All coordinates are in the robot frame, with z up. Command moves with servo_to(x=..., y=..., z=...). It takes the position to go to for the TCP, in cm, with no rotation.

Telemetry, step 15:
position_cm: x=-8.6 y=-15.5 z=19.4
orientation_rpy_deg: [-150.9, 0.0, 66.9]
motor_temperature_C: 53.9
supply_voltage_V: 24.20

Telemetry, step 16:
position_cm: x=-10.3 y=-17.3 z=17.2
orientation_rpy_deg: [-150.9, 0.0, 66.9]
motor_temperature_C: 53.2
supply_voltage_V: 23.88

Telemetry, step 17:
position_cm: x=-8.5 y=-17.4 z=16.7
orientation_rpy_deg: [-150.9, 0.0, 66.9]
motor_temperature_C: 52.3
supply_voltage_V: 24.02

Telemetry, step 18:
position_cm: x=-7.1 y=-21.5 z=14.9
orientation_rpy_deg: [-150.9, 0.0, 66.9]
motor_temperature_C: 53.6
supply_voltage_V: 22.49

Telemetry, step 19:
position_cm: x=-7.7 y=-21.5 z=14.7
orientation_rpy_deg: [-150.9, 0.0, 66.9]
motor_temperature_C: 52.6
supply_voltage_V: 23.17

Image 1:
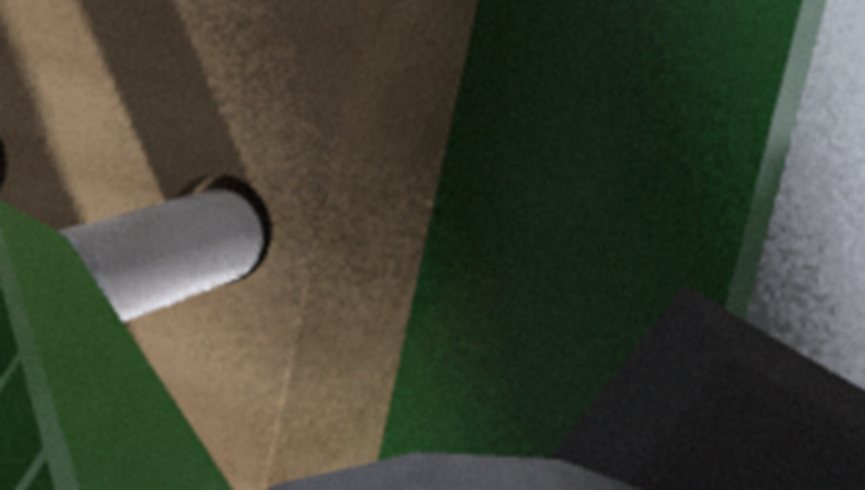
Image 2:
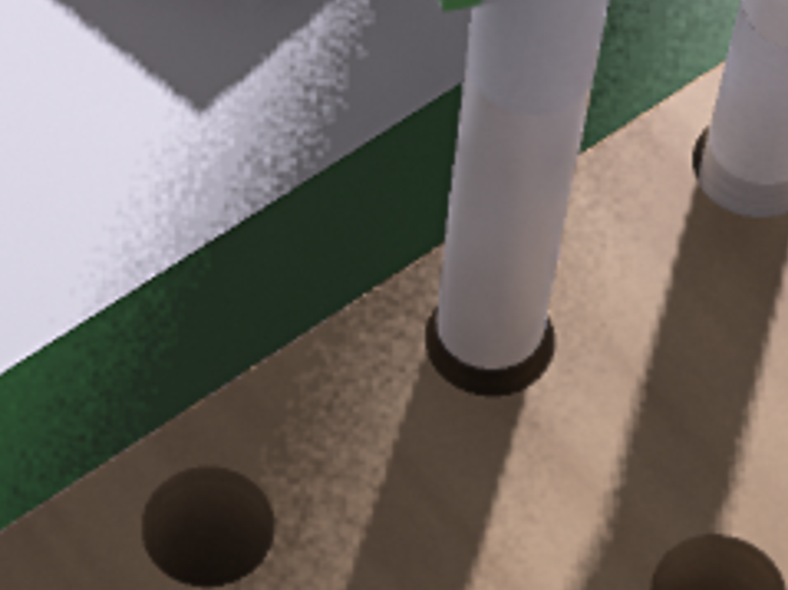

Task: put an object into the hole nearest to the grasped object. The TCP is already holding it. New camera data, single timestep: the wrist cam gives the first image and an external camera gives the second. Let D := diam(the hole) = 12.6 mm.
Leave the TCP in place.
servo_to(x=-7.7, y=-21.5, z=14.7)
